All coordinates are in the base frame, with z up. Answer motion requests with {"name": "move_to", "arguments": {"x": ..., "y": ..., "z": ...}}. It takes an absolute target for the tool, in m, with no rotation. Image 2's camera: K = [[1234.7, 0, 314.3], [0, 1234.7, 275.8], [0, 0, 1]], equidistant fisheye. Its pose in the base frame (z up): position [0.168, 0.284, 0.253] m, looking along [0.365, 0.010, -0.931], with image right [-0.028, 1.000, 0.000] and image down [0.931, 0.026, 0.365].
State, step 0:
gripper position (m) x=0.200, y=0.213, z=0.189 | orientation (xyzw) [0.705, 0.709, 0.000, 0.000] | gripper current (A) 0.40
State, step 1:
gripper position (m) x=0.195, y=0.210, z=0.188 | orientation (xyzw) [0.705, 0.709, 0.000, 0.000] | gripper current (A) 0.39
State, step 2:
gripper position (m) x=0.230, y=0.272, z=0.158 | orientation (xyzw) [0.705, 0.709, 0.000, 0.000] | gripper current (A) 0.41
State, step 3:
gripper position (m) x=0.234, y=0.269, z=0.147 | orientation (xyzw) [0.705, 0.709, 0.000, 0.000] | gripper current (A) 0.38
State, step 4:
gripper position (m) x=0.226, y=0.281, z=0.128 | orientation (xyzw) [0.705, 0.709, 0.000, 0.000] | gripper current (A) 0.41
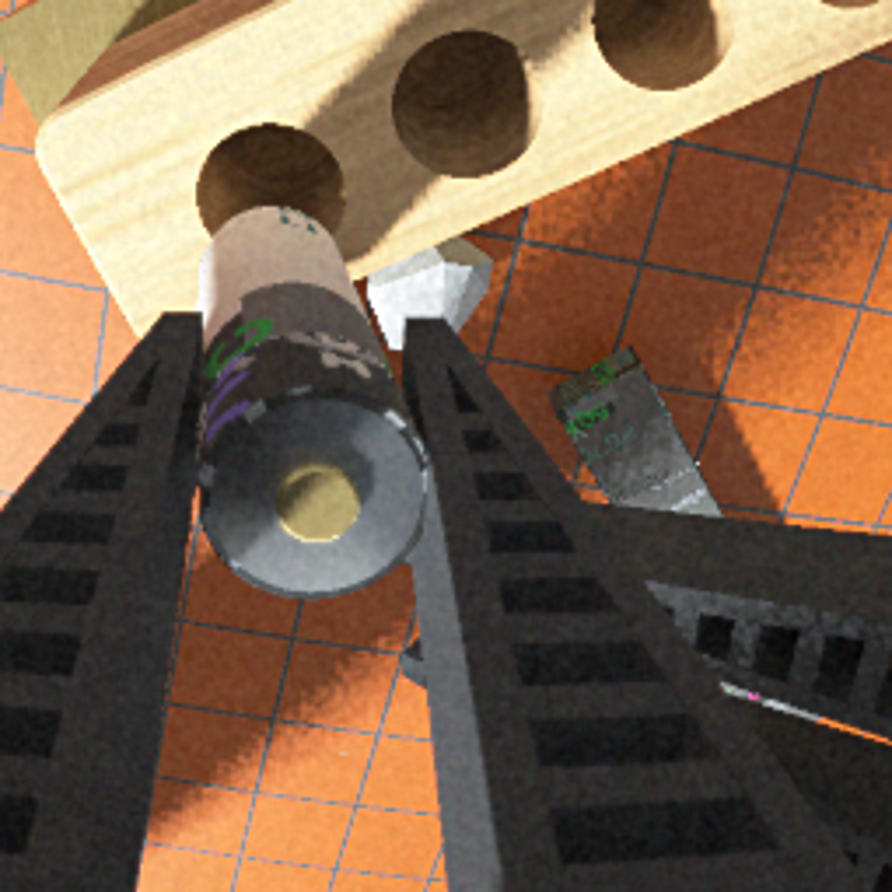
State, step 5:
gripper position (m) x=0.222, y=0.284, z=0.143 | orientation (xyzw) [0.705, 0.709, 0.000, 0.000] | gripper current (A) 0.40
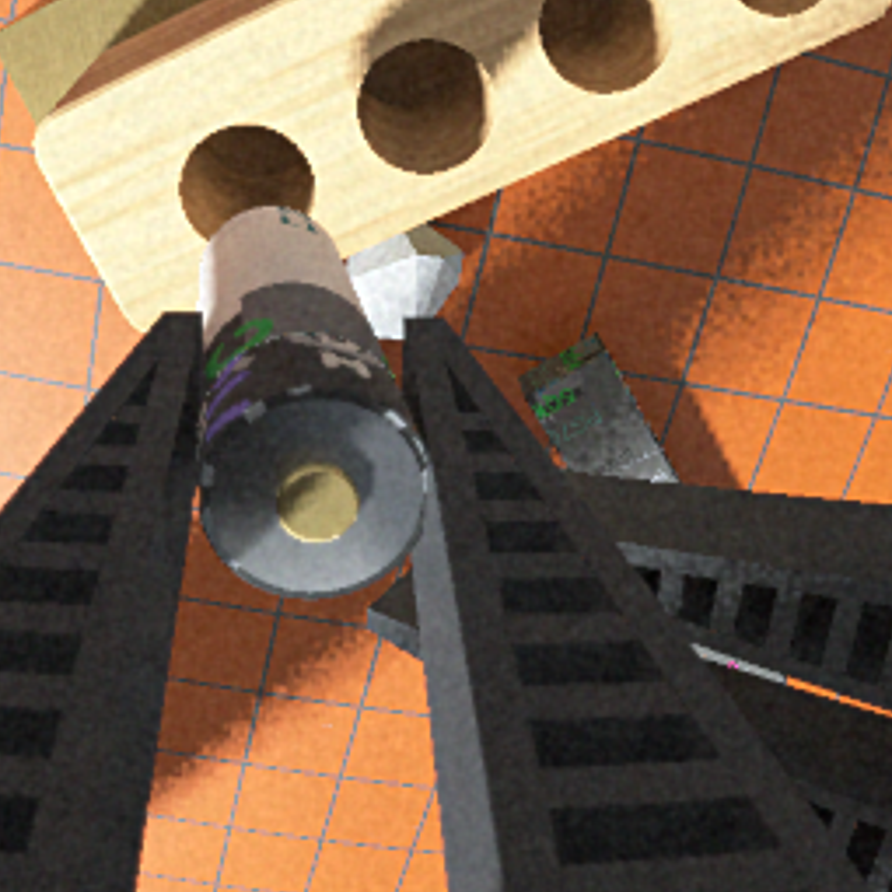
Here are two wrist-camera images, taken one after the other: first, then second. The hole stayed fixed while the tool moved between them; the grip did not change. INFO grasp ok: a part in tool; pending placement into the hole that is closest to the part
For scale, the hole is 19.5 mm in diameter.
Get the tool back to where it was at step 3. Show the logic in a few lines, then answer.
Now at x=0.222, y=0.284, z=0.143
Move by x=0.012, y=-0.015, z=0.004
x: 0.222 + 0.012 = 0.234
y: 0.284 - 0.015 = 0.269
z: 0.143 + 0.004 = 0.147
Final answer: {"name": "move_to", "arguments": {"x": 0.234, "y": 0.269, "z": 0.147}}

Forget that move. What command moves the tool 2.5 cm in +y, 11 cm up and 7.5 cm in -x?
{"name": "move_to", "arguments": {"x": 0.147, "y": 0.309, "z": 0.253}}

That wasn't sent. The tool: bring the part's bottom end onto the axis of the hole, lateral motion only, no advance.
{"name": "move_to", "arguments": {"x": 0.218, "y": 0.280, "z": 0.143}}

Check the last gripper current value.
0.40 A
